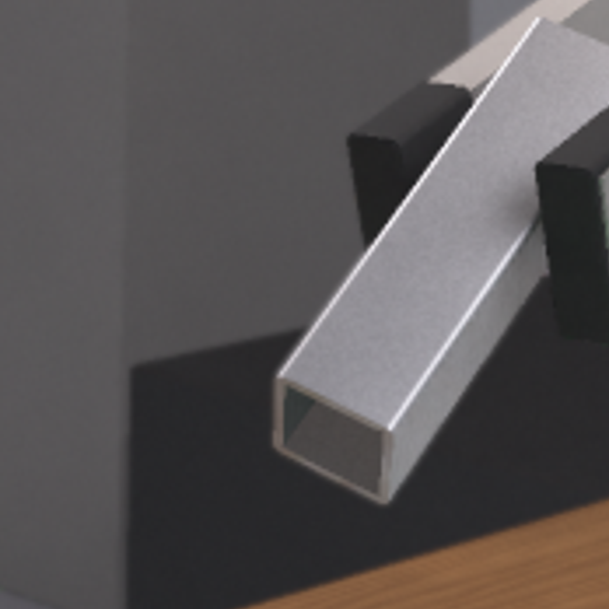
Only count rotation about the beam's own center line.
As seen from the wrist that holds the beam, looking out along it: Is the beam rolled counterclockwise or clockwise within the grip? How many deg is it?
counterclockwise, 22.7°
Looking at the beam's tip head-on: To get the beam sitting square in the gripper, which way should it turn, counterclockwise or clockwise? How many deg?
counterclockwise, 22.7°
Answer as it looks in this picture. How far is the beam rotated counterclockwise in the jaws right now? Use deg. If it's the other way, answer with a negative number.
-22.7
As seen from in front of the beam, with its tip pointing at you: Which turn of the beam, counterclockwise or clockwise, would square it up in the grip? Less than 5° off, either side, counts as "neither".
counterclockwise
